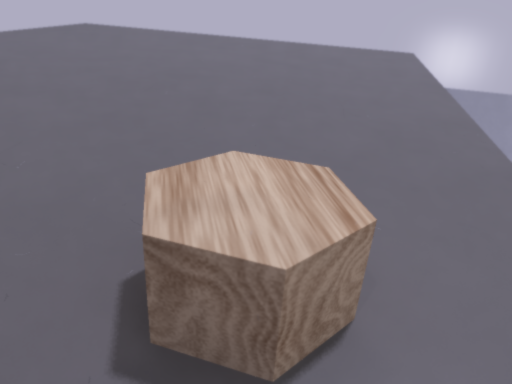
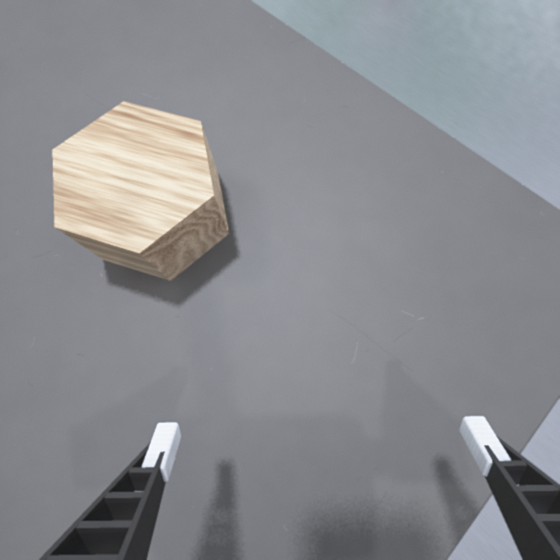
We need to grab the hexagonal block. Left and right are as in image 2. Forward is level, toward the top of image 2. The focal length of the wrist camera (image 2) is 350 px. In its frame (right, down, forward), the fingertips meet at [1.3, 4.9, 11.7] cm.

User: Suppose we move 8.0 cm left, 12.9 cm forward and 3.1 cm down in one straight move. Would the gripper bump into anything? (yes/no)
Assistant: yes

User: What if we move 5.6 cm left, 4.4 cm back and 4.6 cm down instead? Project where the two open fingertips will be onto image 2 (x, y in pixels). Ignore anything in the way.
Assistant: [75, 525] and [293, 522]

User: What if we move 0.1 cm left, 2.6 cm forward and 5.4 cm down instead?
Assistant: [214, 361] and [400, 356]

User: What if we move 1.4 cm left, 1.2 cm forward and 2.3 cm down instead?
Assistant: [165, 391] and [395, 386]
